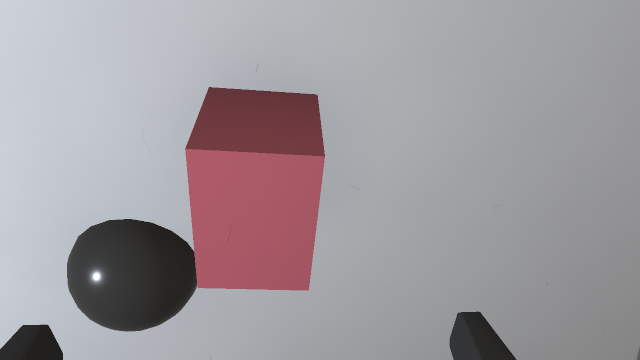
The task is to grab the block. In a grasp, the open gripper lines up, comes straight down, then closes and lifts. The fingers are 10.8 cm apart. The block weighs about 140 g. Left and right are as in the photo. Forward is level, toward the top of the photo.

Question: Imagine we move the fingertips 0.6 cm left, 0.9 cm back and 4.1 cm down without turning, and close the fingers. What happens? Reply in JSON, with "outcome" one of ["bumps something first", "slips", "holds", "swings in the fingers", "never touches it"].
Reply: {"outcome": "never touches it"}

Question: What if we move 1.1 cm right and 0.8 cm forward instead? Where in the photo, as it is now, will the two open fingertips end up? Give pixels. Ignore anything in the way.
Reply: (91, 318) and (499, 306)

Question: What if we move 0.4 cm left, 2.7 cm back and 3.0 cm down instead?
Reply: (106, 315) and (405, 306)
